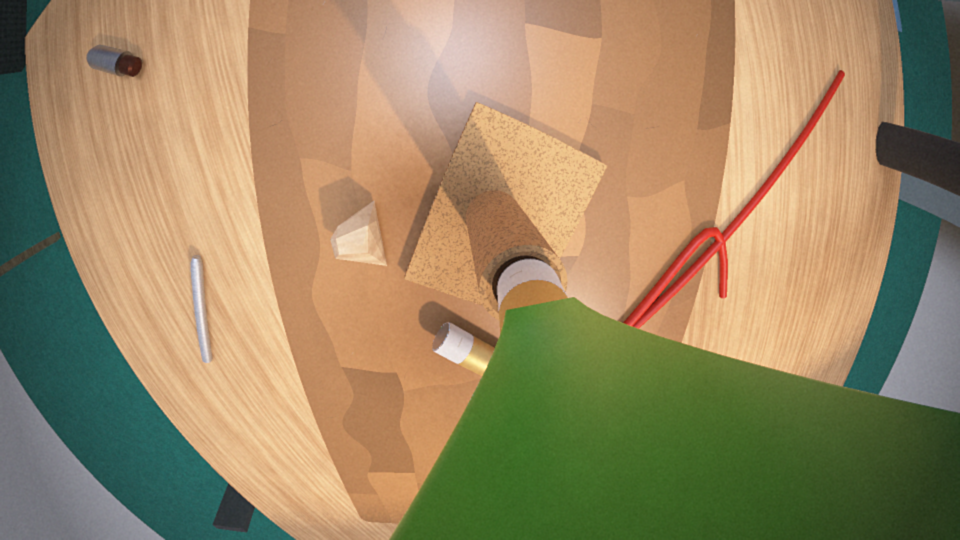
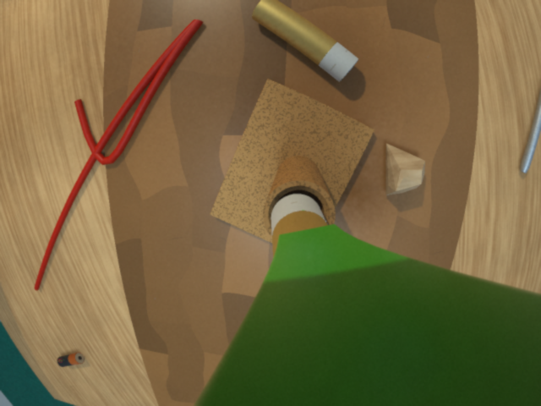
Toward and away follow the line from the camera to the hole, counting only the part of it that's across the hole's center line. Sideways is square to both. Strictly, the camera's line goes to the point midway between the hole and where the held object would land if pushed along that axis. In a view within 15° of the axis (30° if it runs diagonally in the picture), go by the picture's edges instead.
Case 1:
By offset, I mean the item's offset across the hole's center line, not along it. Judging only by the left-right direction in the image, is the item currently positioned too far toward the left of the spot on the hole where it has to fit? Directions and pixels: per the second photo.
Yes
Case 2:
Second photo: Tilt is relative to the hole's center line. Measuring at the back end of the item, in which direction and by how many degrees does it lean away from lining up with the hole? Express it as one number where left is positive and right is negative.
-6°
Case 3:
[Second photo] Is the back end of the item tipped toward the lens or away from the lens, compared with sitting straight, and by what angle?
Away from the lens, 5°
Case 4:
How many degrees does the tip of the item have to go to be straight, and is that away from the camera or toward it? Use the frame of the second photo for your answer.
5°, away from the camera
